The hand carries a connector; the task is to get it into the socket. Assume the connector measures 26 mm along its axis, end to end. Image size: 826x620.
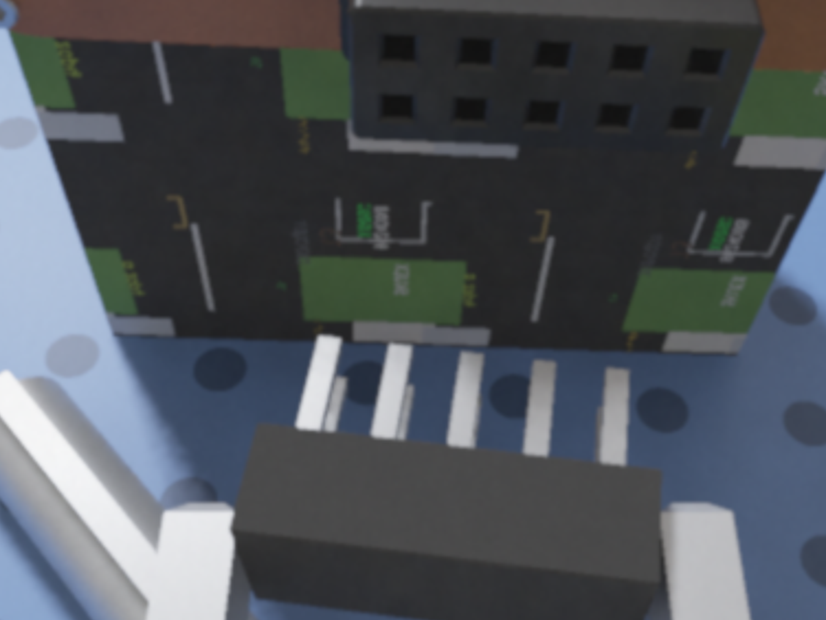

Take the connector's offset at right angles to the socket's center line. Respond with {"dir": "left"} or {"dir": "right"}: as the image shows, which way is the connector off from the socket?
{"dir": "left"}
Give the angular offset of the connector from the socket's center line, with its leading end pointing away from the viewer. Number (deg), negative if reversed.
0.9
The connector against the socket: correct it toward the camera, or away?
toward the camera
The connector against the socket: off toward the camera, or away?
away
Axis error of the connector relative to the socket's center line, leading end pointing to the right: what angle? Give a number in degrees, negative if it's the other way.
7.5
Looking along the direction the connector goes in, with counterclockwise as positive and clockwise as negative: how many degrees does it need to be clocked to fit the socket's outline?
-3.2°
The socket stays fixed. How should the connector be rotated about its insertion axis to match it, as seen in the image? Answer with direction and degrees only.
clockwise 3.2 degrees
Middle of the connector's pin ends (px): [471, 379]
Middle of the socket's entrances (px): [548, 87]
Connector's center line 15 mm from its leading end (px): [454, 496]
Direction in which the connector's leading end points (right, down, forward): [0.13, -0.81, 0.58]
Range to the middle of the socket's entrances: 11.8 cm
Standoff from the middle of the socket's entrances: 21 mm
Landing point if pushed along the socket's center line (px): [469, 239]
